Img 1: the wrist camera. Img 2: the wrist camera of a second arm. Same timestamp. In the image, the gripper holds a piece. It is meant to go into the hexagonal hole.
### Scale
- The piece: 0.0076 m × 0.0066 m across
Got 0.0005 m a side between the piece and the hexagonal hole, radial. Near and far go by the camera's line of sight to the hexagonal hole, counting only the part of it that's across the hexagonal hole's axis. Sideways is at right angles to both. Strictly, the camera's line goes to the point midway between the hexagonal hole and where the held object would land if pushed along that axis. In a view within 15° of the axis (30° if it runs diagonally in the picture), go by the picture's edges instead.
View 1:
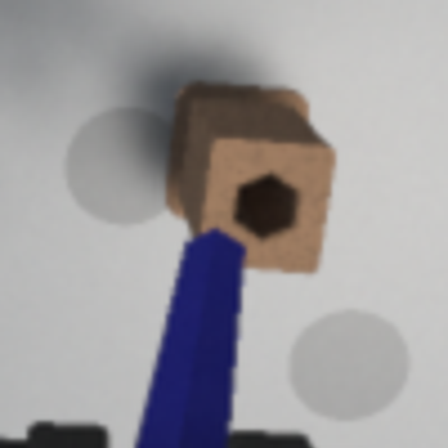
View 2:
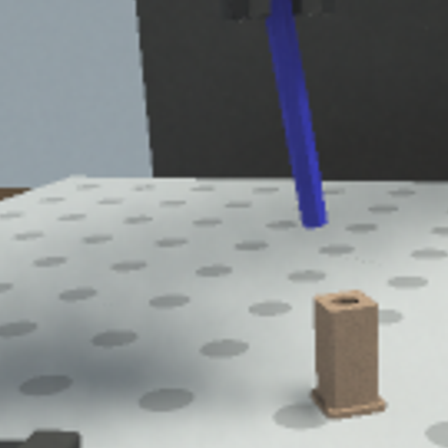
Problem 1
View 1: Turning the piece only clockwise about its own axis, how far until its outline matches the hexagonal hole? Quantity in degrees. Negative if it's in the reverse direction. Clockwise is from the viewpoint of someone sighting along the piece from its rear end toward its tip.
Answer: 4

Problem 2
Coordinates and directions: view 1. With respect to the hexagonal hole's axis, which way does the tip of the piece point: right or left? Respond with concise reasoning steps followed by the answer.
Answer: Tip at (214, 260)
50 mm back along its center line: (185, 438)
If it were straight, that would be at (281, 441)
The difference has a component of 85.4 px left
At about 13.29 px/mm, that's 85.4 / 13.29 = 6.4 mm
Its rear end leans asin(6.4 / 50) = 7° that way, so its tip points right
Answer: Right
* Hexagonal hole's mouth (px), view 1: (266, 207)
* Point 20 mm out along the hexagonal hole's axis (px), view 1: (290, 249)
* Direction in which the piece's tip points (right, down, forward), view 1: [0.25, -0.28, 0.93]
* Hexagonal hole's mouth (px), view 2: (345, 300)
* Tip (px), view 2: (315, 224)
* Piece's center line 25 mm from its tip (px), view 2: (300, 140)
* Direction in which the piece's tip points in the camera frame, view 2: [0.19, 0.90, 0.40]
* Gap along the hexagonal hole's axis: 24.7 mm
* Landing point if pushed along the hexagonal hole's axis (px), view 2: (317, 305)
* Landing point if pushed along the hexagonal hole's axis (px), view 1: (194, 207)
